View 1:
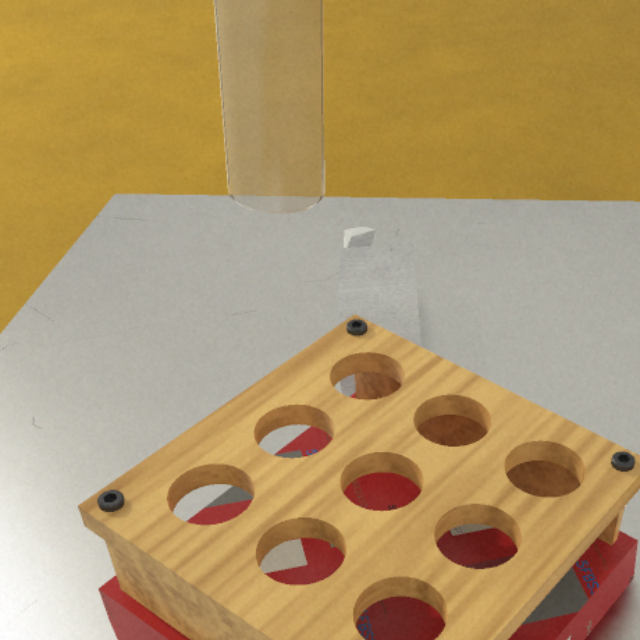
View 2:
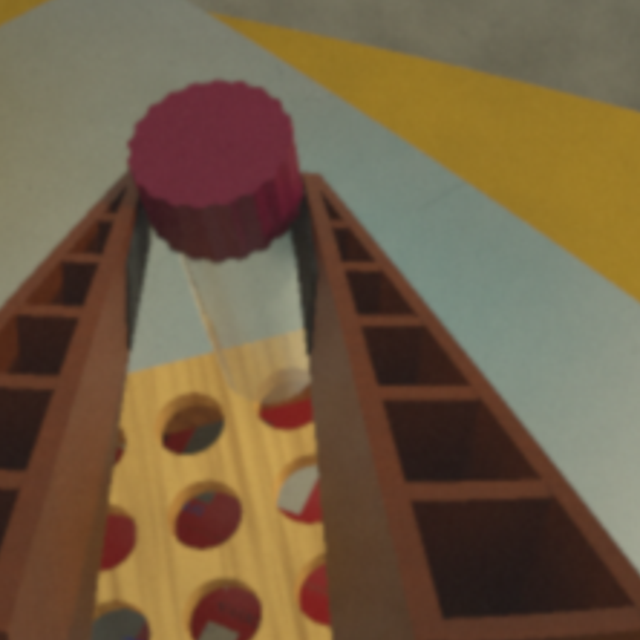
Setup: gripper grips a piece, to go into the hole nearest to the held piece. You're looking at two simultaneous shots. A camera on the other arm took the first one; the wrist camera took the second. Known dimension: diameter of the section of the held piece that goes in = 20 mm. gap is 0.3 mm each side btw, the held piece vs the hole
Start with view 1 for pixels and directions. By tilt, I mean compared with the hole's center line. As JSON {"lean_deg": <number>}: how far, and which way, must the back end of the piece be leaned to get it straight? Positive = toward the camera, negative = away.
{"lean_deg": 5}
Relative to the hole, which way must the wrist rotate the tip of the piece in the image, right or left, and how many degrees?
Right, 3 degrees
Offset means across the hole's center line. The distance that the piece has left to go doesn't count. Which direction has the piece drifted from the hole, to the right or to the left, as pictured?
It has drifted to the right.
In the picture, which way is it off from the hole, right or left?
right
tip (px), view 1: x=276, y=195
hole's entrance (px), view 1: x=294, y=430
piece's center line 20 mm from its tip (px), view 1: x=272, y=98
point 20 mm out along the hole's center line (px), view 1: x=288, y=369
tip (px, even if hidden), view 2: x=269, y=361
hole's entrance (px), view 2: x=311, y=488
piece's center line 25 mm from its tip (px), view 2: x=252, y=298
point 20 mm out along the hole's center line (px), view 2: x=300, y=454
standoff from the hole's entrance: 65.7 mm
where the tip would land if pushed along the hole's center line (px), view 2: x=311, y=494
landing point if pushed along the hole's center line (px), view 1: x=299, y=427
